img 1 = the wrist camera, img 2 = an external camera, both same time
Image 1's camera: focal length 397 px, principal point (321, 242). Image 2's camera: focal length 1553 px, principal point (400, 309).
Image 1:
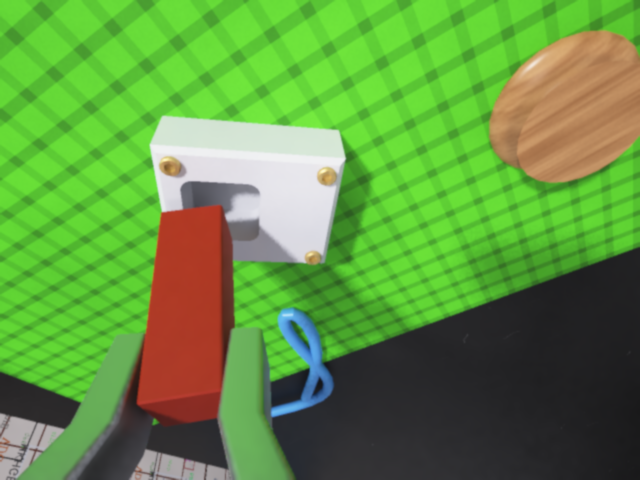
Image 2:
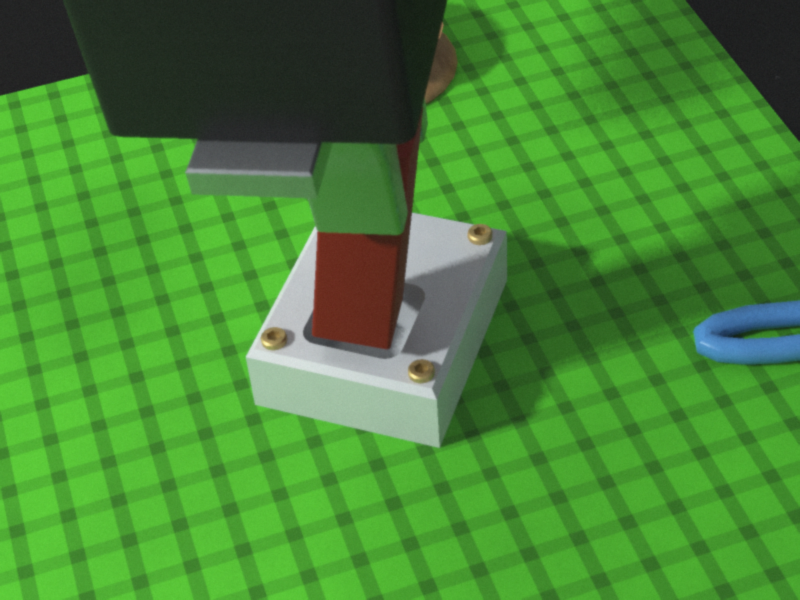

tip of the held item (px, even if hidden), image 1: (198, 227)
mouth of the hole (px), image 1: (221, 213)
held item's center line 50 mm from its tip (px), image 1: (192, 375)
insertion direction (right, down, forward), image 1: [-0.08, -0.70, 0.71]
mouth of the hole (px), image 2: (364, 313)
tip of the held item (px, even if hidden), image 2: (357, 317)
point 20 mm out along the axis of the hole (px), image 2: (358, 256)
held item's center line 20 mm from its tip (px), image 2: (362, 255)
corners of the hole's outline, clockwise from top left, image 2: (334, 268), (429, 287), (396, 362), (297, 340)
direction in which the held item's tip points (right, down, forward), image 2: [-0.08, 0.72, 0.69]
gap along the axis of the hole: 6 mm
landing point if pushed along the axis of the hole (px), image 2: (359, 334)
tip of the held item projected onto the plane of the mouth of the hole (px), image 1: (201, 215)
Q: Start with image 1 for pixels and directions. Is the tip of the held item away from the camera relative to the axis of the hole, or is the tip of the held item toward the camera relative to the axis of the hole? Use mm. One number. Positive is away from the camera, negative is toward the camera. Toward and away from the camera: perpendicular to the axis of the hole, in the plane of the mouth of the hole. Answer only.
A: 3
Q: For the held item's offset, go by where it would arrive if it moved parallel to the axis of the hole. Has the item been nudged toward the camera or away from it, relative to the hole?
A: Away from it
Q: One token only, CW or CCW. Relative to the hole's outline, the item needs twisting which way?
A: CW
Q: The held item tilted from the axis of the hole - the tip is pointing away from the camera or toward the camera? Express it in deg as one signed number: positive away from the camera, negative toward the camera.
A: -5
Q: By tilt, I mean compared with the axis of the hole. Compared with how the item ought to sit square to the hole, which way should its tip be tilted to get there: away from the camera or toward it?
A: Away from the camera
